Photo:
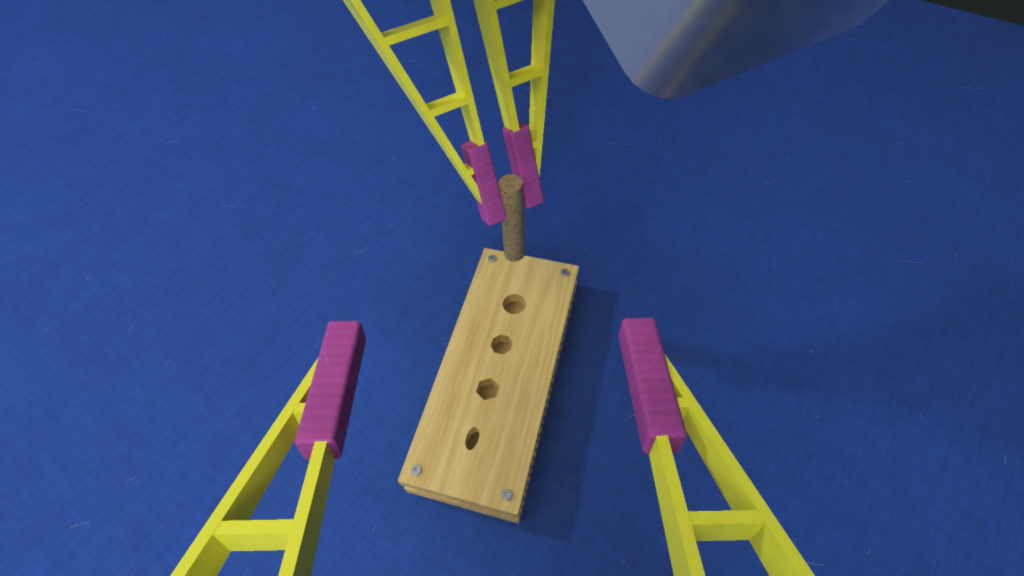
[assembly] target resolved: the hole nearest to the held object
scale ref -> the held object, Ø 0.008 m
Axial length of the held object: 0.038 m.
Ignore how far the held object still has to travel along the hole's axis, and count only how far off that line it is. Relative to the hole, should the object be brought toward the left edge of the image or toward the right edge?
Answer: It should be brought toward the left edge.
